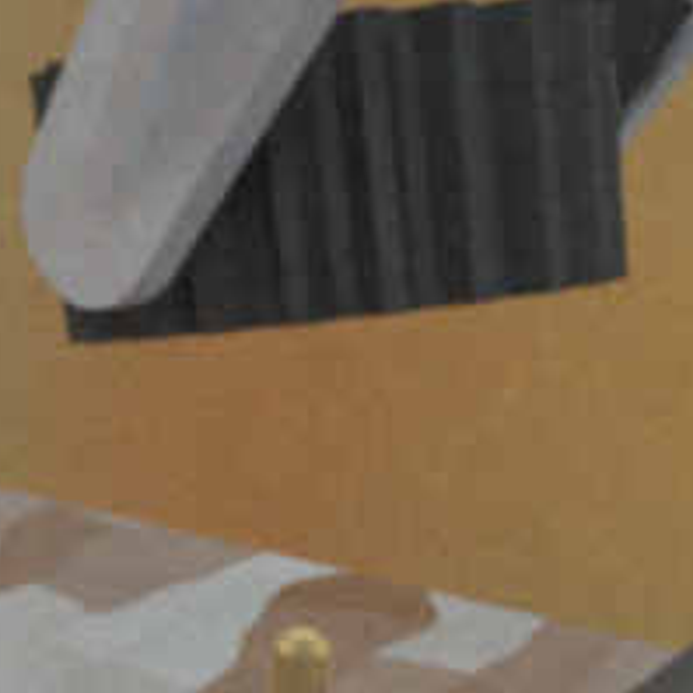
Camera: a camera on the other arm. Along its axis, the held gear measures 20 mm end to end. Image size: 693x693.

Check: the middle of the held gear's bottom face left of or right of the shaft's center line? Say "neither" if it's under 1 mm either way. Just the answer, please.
right

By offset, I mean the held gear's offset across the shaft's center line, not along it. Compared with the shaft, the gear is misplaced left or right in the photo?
Right

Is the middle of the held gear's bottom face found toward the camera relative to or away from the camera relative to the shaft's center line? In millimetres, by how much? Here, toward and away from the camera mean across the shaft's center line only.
toward, 1.0 mm

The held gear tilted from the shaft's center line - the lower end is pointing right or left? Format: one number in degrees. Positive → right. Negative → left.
12

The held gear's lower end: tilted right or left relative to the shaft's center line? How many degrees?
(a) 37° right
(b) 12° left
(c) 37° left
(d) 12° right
d

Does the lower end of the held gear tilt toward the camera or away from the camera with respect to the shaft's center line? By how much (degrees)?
toward, 11°
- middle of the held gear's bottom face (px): [346, 309]
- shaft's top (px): [303, 634]
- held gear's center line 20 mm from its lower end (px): [319, 50]
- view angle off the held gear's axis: 88°
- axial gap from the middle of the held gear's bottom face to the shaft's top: 29.5 mm
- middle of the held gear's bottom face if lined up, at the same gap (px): [331, 305]
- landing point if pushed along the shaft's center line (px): [316, 639]
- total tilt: 16°
